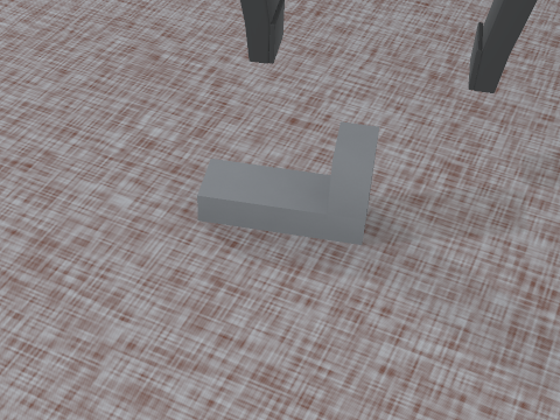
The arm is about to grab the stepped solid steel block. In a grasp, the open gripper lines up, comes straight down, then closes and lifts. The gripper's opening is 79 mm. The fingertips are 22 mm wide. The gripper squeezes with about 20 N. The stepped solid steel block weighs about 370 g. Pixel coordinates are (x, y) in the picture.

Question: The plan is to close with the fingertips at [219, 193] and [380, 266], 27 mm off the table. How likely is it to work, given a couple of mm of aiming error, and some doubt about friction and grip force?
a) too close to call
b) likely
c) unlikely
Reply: c
